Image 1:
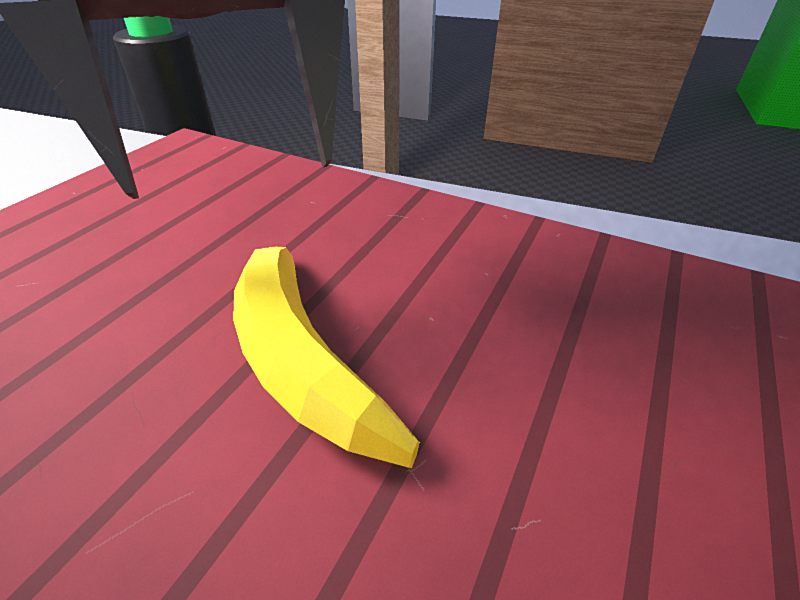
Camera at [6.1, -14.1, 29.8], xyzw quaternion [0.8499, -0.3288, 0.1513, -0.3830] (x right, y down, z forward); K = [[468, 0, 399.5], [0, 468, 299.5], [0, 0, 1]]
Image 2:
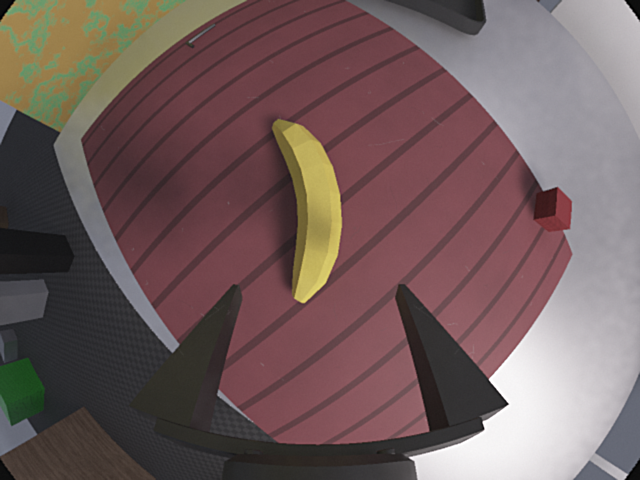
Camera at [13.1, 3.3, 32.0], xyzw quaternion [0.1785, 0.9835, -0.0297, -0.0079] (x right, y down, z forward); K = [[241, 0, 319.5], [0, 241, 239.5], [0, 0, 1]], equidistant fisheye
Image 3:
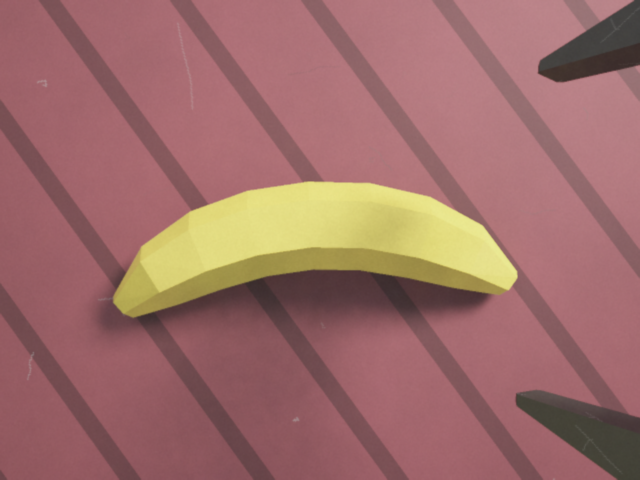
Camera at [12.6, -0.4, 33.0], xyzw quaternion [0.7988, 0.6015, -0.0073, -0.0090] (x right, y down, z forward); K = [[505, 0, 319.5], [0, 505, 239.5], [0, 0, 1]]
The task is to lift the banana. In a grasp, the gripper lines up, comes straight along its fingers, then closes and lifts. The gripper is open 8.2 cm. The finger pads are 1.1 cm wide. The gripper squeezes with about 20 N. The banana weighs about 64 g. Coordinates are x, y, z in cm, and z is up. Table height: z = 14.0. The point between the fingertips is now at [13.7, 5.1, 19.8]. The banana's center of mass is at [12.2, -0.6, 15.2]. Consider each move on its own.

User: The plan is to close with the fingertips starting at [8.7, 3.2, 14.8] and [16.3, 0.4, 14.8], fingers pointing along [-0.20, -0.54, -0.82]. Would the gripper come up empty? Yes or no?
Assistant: No

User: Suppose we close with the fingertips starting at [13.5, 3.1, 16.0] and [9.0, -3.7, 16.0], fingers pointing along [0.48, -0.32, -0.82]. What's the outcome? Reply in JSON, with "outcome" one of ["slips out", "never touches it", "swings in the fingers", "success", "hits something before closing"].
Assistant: {"outcome": "hits something before closing"}

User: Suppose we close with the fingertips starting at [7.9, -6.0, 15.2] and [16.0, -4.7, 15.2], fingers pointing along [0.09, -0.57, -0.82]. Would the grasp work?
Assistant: Yes

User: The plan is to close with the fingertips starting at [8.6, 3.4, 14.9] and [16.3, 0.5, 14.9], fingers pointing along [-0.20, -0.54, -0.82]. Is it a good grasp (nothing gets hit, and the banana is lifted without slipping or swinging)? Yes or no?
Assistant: Yes

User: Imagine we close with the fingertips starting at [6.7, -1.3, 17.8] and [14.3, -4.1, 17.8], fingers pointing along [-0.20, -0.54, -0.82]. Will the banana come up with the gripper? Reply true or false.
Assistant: false

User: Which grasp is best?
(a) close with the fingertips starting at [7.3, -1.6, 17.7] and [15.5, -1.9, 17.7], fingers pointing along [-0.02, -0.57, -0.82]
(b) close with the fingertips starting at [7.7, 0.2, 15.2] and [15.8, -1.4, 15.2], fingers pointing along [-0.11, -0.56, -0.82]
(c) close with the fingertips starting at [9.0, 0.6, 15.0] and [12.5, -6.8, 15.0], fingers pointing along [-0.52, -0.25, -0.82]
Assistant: (b)

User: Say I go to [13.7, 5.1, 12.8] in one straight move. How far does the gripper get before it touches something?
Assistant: About 5.6 cm

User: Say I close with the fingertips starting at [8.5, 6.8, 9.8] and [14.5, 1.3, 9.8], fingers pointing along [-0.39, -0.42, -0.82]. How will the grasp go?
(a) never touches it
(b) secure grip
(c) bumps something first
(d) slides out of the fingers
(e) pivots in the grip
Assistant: c
